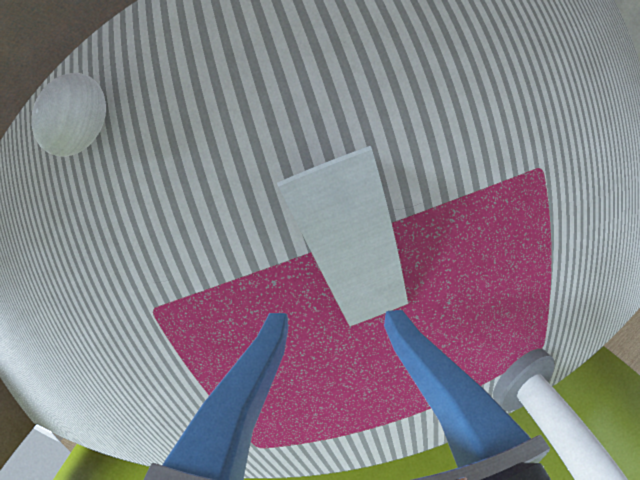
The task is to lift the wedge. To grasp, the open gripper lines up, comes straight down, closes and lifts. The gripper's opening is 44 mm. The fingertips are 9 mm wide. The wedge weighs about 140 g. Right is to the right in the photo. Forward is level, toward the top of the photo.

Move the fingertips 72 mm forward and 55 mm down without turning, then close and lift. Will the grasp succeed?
No
